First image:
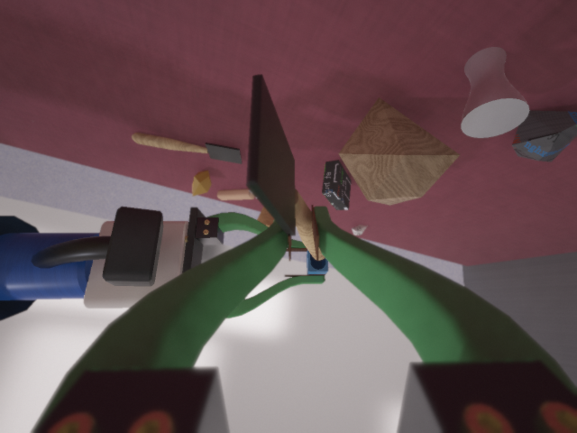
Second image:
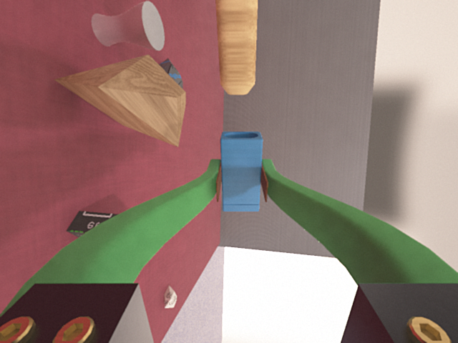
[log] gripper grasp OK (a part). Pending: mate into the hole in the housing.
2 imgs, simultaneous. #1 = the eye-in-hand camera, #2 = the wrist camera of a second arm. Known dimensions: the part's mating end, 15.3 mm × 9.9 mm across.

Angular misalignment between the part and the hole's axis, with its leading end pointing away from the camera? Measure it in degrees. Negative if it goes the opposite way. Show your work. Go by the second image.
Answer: If it were straight, the part would be seen about 86° from end-on
It's seen about 75° from end-on
Its tail end leans 86 - 75 = 11° nearer to the camera, so its leading end points further from the camera
Answer: 11

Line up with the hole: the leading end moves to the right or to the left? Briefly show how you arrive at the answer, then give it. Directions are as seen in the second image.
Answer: Leading end at [237, 92], hole at [241, 135]
Gap along the axis ≈ 19.6 mm
Pushed straight in, it lands at [237, 135]
Its miss has a component of 3.6 px to the left
Scale that way ≈ 2.02 px/mm
Offset = 3.6 / 2.02 = 1.8 mm
Answer: Right
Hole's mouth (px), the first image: [318, 258]
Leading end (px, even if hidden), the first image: [319, 249]
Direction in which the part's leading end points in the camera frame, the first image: [0.19, 0.33, 0.92]
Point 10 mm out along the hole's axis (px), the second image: [241, 114]
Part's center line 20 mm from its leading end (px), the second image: [237, 41]
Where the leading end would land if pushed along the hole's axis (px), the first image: [317, 255]
